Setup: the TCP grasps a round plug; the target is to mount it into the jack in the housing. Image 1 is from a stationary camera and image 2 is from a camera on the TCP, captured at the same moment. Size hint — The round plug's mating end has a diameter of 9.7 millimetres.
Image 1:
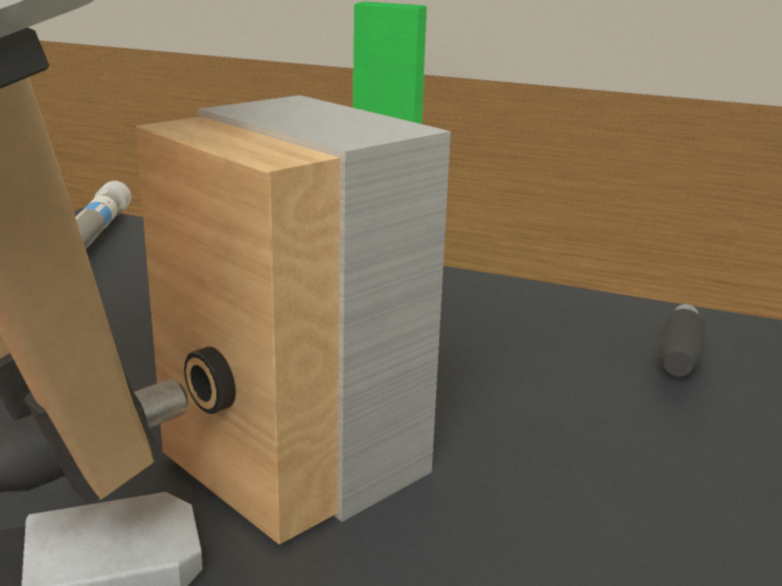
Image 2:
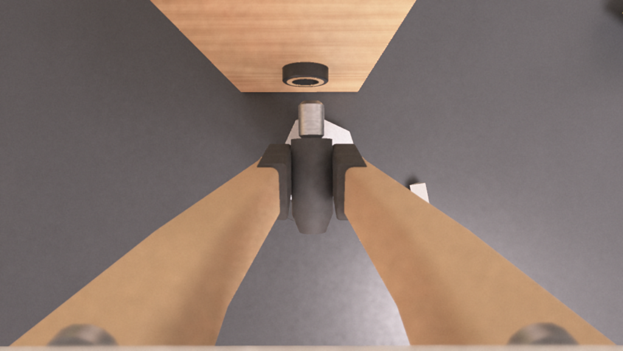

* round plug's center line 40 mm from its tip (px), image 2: (312, 208)
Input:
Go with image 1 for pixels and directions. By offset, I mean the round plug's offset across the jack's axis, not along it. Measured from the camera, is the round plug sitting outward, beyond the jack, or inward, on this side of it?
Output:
Inward
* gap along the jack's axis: 7.3 mm
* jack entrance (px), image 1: (201, 383)
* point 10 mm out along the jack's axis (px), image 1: (167, 395)
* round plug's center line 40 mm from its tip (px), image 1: (25, 454)
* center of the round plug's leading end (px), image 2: (311, 101)
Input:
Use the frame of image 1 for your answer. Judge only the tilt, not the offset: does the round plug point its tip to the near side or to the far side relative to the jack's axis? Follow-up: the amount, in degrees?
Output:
0°
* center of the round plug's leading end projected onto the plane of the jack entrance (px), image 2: (311, 82)
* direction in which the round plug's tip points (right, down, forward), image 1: [0.71, -0.26, 0.65]
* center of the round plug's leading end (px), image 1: (180, 395)
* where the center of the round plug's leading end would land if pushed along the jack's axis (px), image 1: (205, 386)
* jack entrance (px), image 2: (305, 82)
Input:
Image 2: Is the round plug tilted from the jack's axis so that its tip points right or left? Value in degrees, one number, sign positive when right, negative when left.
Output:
-1
